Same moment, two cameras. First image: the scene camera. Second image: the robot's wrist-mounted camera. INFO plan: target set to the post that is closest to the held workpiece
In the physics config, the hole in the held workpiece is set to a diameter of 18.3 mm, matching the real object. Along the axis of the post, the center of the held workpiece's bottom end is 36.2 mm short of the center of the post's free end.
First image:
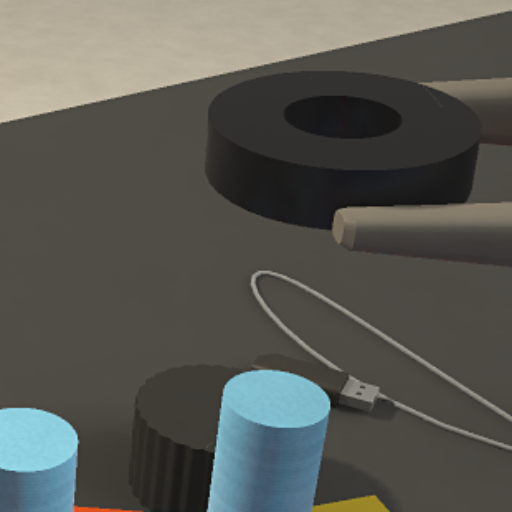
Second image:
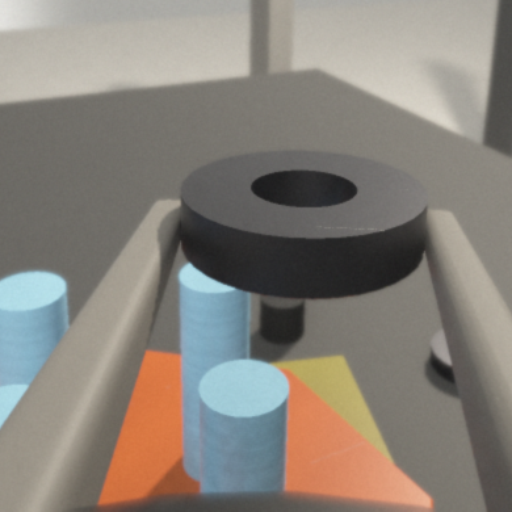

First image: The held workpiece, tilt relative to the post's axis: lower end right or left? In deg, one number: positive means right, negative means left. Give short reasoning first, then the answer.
Lower end at (335, 174)
10 mm back along its center line: (342, 116)
If it were straight, that would be at (345, 116)
The difference has a component of 3.0 px left
At about 6.5 px/mm, that's 3.0 / 6.5 = 0.5 mm
Its upper end leans asin(0.5 / 10) = 3° that way, so its lower end points right
=> 3

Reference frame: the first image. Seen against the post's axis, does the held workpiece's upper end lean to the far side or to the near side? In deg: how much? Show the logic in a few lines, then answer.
If it were straight, the held workpiece would be seen about 67° from end-on
It's seen about 66° from end-on
Its upper end leans 67 - 66 = 1° to the near side, so its lower end points to the far side
=> Near side, 1°

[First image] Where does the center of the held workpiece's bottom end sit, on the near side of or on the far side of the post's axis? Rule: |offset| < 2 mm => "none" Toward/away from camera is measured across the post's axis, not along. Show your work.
The first image: lower end at (335, 174), post at (276, 398)
The second image: lower end at (302, 241), post at (244, 386)
Let g be the gap along the axis, d the offset away from the first image's camera, and s the offset to the right in the first image
s ≈ 3.7 mm
In the first image it looks 37.2 mm out along the axis: 0.85 g + 0.53 d = 37.2
In the second image it looks 9.9 mm across the axis (right is positive): 0.92 d - 0.39 s = 9.9
Solving: g = 36.1 mm, d = 12.3 mm
=> Far side
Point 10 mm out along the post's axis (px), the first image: (284, 347)
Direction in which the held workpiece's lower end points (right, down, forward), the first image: [0.03, 0.87, 0.50]
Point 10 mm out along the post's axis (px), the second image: (244, 343)
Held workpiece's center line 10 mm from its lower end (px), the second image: (304, 188)
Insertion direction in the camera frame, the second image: [-0.03, 0.95, 0.31]
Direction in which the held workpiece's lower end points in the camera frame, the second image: [-0.03, 0.96, 0.26]
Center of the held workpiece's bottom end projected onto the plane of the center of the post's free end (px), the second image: (296, 414)
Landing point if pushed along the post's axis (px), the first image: (304, 364)
